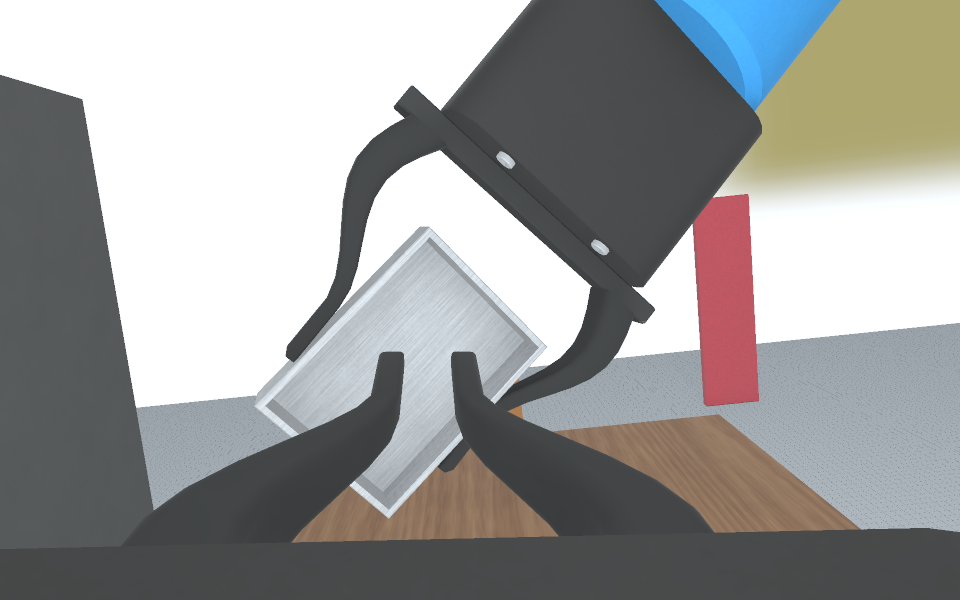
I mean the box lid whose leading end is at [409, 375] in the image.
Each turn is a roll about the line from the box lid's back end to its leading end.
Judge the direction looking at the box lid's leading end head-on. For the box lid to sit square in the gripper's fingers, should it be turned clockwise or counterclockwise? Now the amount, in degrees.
Counterclockwise, 5.1°
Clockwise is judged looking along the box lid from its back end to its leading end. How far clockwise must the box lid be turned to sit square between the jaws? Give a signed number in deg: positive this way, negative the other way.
5.1
